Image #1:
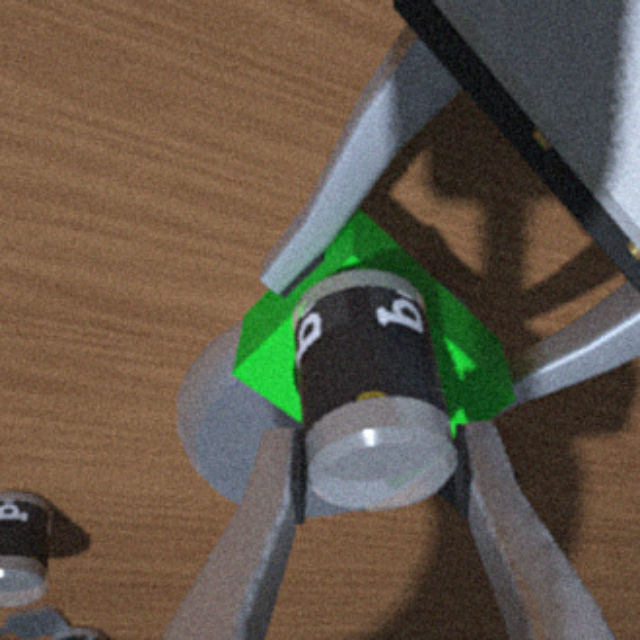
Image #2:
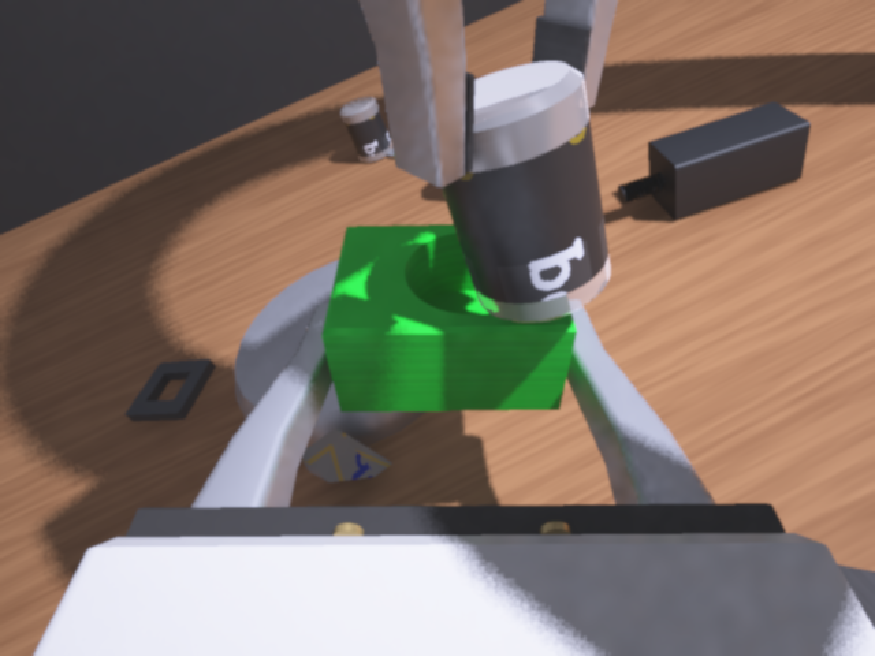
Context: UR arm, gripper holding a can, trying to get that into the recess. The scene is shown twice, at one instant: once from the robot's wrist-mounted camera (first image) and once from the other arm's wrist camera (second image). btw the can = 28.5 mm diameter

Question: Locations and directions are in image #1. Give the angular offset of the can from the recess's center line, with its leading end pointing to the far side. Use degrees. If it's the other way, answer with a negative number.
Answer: -17
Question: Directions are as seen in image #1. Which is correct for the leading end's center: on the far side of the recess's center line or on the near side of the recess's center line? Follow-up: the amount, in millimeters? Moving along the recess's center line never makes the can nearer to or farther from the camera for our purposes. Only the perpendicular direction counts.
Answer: 21 mm to the near side
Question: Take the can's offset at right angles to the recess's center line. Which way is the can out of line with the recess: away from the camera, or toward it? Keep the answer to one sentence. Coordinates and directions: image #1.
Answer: It is out of line toward the camera.
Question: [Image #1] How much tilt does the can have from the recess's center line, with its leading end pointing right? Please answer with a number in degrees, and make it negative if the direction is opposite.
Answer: -7
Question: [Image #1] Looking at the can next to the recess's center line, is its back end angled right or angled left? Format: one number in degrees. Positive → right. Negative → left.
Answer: 7
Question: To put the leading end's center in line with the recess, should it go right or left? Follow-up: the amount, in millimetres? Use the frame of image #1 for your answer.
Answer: 1 mm right
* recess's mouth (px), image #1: (361, 376)
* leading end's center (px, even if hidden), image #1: (358, 312)
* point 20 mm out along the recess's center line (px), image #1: (361, 428)
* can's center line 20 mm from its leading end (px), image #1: (370, 386)
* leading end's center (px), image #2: (543, 286)
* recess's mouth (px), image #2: (470, 269)
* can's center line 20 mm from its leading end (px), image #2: (523, 203)
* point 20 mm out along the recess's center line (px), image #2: (472, 197)
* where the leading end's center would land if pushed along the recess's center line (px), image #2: (539, 309)
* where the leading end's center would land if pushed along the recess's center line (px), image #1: (358, 297)
